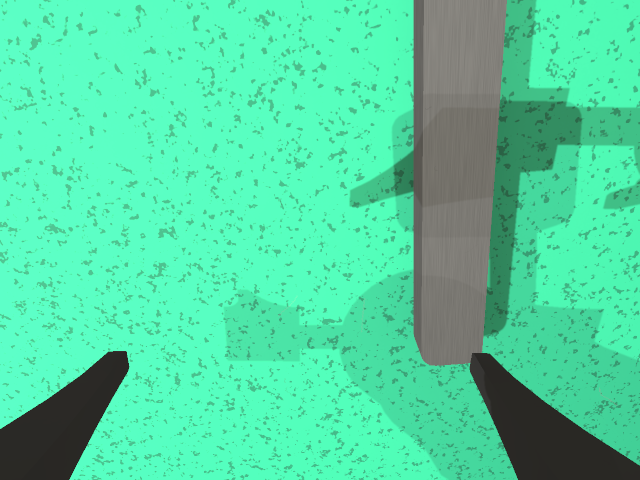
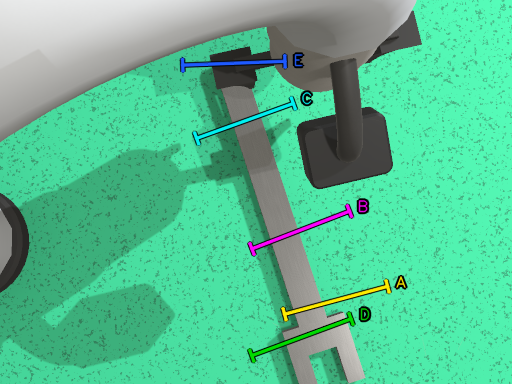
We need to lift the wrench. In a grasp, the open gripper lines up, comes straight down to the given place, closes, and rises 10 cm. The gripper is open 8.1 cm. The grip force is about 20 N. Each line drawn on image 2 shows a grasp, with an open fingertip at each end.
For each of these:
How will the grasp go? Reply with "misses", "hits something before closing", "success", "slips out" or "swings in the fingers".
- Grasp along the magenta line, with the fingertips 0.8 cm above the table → success
